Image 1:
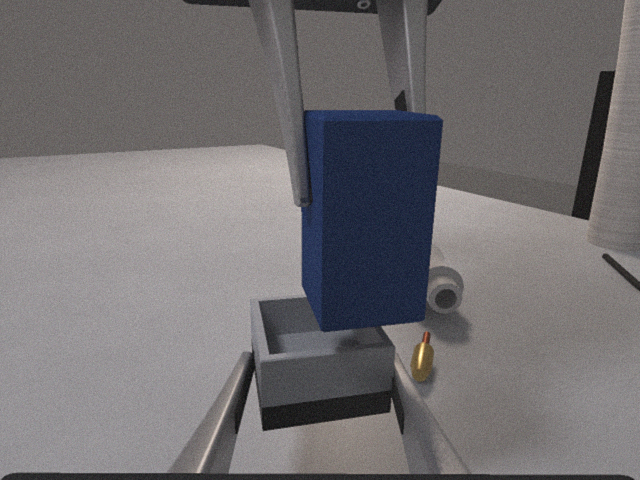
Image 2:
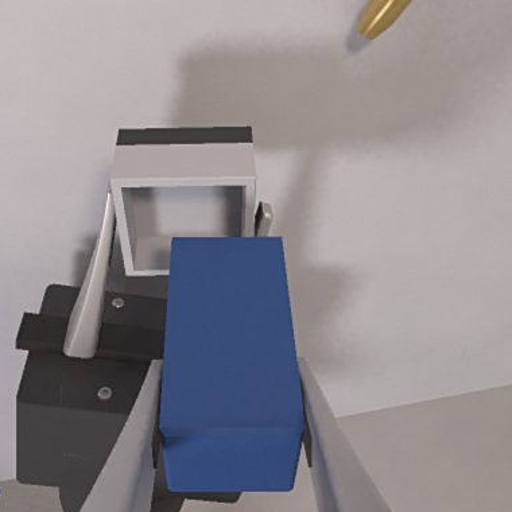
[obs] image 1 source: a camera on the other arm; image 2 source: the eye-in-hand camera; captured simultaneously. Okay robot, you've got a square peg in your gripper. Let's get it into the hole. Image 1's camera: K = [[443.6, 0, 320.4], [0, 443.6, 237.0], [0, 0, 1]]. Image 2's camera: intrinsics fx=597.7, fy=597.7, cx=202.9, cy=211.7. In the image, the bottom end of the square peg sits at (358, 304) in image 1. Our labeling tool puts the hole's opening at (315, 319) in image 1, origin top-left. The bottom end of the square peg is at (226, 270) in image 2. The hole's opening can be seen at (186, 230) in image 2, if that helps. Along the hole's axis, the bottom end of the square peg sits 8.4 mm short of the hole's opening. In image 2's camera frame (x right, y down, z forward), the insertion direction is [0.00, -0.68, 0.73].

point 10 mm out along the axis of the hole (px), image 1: (316, 292)
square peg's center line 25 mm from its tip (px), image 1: (361, 227)
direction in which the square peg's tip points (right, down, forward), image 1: [-0.01, 0.95, 0.32]
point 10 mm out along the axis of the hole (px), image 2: (185, 255)
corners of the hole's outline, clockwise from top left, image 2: (120, 187), (246, 184), (243, 268), (133, 270)
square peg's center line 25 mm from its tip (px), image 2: (228, 342)
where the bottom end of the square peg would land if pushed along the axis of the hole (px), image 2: (225, 249)
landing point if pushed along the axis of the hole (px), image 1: (356, 328)
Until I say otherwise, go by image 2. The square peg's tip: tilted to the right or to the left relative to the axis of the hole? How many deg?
0°
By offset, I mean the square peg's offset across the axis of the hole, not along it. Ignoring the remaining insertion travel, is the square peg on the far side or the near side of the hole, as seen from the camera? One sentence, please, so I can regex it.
It is on the far side.
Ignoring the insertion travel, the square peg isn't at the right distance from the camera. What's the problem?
It's too far from the camera.
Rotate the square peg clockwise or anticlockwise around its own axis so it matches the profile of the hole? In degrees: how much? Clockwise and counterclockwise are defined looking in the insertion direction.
0°
